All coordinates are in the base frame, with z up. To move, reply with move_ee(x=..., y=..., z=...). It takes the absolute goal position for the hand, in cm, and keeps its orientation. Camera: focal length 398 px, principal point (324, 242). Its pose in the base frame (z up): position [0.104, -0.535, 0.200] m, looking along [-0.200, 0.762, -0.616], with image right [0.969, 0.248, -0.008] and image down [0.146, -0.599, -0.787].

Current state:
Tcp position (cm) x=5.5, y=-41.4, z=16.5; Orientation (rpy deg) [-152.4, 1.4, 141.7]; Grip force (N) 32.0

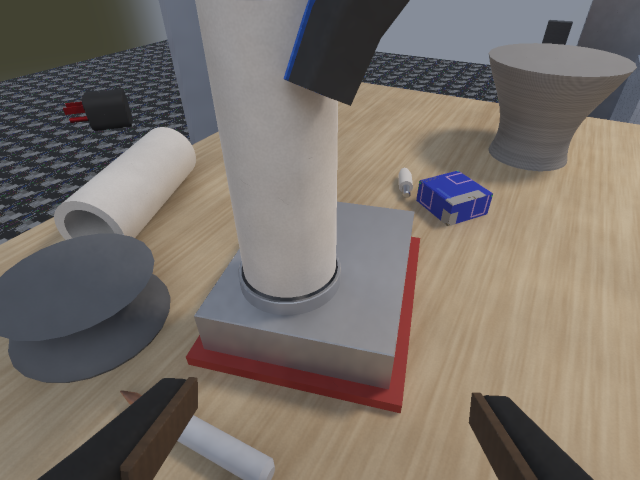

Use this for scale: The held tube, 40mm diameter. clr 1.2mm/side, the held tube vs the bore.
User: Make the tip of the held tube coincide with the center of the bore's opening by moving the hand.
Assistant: move_ee(x=5.4, y=-41.3, z=16.3)
